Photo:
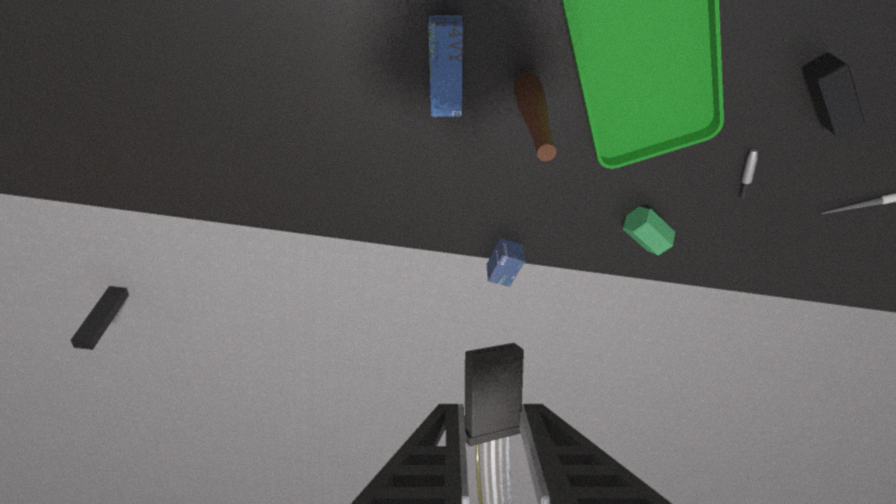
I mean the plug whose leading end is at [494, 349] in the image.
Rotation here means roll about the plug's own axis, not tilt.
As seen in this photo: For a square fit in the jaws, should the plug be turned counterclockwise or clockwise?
Clockwise
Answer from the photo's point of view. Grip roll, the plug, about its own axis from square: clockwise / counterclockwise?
Counterclockwise
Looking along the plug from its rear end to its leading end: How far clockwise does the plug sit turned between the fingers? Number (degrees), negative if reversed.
23
